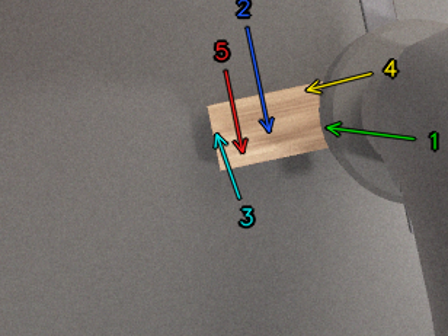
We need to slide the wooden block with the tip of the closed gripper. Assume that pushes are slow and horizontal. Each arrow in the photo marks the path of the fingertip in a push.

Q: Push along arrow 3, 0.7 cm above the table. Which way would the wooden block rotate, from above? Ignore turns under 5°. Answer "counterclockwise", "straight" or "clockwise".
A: clockwise
